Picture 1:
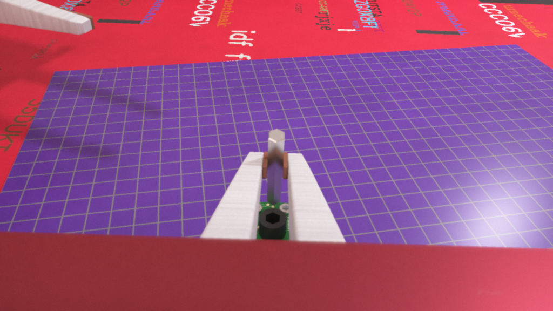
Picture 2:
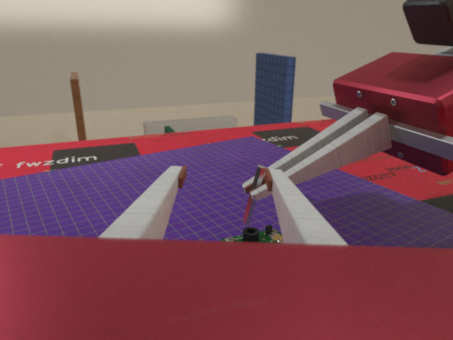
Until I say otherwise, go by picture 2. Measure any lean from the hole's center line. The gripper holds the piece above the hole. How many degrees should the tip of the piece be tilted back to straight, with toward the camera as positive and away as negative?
-6.6°

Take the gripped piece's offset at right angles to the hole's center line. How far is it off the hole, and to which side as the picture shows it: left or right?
4 mm to the left

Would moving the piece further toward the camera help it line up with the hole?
No

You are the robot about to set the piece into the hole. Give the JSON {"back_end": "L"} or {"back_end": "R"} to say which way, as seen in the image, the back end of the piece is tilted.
{"back_end": "R"}

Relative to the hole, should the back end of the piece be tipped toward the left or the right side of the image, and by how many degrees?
Toward the left side, 13.0 degrees
